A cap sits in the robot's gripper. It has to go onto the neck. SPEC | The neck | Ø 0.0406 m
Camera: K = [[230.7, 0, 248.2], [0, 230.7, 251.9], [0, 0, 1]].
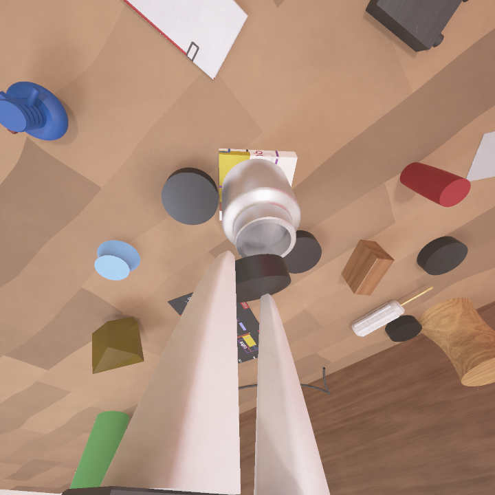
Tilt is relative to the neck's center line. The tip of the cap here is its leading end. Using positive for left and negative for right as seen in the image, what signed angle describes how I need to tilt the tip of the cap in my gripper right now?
-6°

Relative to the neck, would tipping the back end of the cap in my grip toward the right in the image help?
No

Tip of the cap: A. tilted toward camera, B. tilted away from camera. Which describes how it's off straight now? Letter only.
A

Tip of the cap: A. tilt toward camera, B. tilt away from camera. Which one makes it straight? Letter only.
B

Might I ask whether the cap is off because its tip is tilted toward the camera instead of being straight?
Yes

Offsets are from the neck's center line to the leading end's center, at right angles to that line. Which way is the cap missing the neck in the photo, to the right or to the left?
It's missing it to the left.

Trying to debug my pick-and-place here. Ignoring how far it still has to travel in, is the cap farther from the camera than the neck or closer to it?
Farther
